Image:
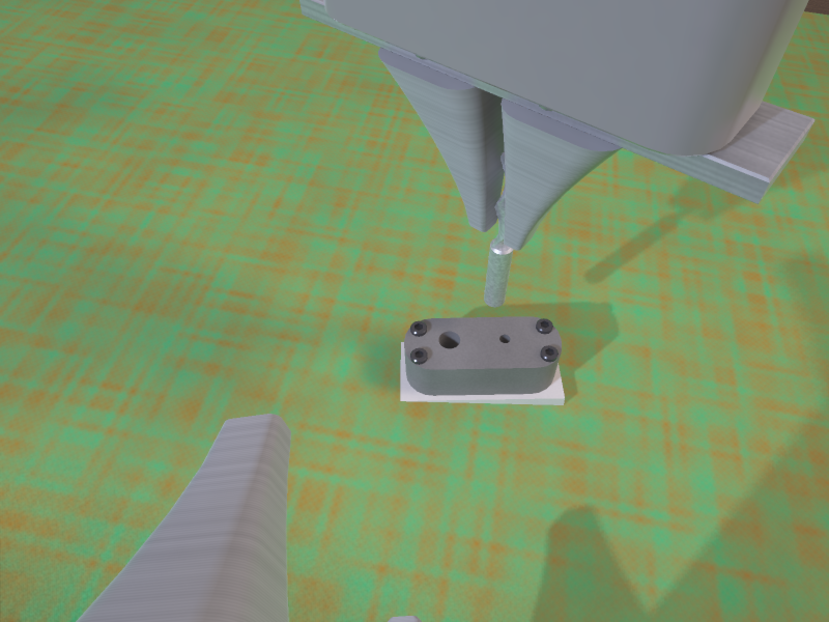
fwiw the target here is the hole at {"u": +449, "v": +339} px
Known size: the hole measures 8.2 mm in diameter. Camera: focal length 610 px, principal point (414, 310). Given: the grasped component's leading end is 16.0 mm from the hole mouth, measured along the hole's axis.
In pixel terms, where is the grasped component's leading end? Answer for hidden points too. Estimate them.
(494, 299)
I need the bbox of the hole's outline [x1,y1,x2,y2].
[438, 331, 460, 348]
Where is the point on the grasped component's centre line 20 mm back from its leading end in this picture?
(499, 264)
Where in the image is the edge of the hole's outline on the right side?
(460, 340)
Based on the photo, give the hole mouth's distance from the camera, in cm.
22.9 cm
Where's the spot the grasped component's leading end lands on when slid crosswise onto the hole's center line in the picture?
(450, 313)
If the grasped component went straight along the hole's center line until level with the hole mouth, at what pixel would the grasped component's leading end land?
(490, 326)
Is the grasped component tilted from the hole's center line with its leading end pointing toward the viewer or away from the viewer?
away
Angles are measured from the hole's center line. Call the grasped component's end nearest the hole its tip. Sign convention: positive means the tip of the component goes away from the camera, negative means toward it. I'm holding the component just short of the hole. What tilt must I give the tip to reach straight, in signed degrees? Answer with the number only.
-3
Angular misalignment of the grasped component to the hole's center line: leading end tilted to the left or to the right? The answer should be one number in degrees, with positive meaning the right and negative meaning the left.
-1
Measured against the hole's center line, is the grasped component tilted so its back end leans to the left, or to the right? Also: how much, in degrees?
1° right
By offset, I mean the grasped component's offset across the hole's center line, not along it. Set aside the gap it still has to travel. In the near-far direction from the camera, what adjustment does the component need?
Move it nearer the camera.
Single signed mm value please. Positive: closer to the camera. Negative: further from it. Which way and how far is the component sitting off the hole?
-7.7
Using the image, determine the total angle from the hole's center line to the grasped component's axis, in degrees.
3
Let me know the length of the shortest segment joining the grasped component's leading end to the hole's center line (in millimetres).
17.0
